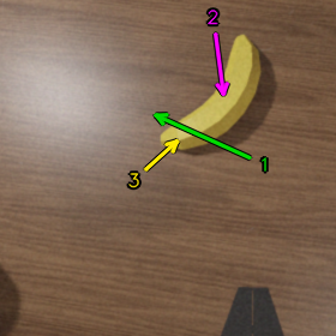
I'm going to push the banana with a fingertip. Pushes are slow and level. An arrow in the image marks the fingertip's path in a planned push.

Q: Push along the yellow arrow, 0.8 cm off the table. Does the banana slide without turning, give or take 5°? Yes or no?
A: Yes
